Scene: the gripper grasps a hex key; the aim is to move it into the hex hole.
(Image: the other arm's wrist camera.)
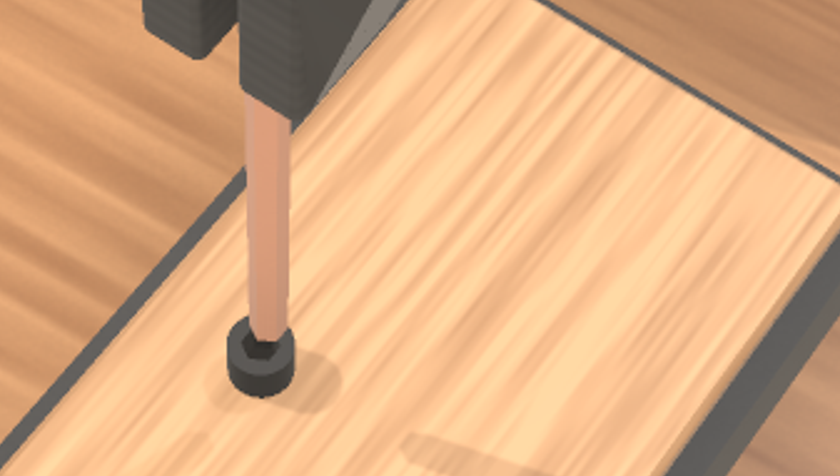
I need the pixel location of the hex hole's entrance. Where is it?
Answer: [260, 344]
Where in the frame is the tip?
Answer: [268, 326]
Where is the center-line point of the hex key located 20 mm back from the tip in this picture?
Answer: [268, 232]
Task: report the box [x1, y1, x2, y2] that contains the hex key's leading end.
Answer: [250, 310, 287, 342]
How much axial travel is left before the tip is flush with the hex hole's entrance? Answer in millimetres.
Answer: 11.6 mm
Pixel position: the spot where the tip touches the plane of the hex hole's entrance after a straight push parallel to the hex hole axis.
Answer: [269, 375]
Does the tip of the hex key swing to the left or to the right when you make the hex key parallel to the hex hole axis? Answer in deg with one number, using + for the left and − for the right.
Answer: 0
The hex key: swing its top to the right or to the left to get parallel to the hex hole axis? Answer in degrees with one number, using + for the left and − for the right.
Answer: 0
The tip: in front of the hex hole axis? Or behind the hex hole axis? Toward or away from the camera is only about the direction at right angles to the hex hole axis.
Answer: in front
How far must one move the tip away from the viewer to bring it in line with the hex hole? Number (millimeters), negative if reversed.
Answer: 3.7
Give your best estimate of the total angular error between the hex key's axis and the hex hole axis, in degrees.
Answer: 0
